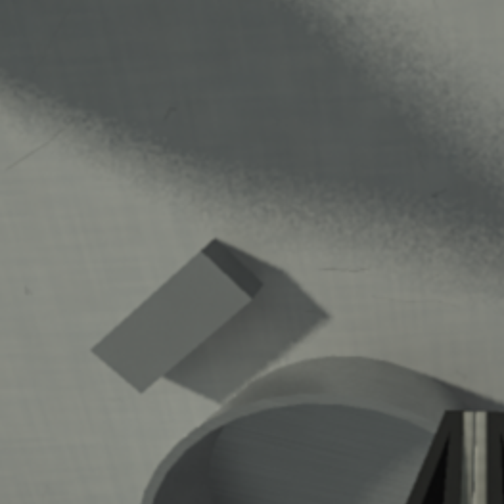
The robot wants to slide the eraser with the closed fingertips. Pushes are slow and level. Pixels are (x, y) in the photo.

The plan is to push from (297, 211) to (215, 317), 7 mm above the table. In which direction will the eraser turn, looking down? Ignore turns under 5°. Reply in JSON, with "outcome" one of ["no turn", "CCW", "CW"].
{"outcome": "CW"}
